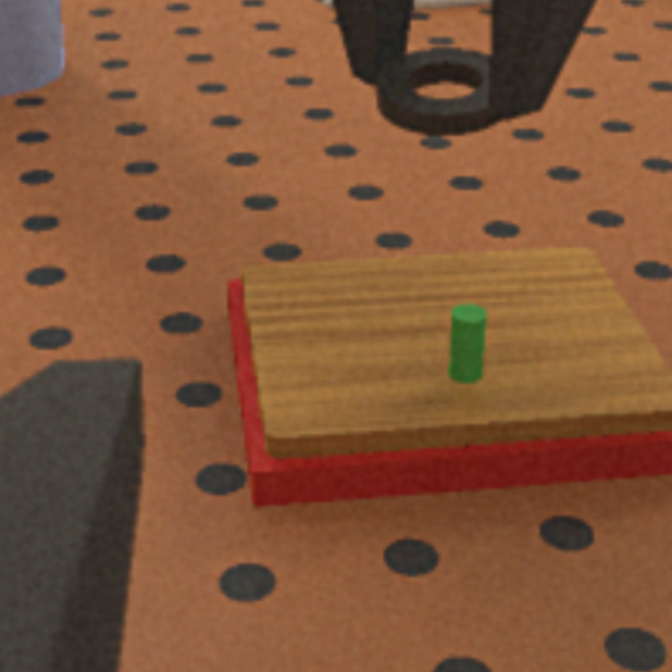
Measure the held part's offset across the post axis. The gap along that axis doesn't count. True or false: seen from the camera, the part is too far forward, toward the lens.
True
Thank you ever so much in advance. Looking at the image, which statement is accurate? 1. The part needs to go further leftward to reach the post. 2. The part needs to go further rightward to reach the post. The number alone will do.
2
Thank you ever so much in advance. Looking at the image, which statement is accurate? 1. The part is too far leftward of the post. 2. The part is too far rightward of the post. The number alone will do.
1
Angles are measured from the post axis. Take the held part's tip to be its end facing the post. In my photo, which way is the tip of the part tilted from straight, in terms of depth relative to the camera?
Away from the camera
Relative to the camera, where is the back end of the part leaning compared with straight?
Toward the camera
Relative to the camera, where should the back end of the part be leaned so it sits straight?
Away from the camera
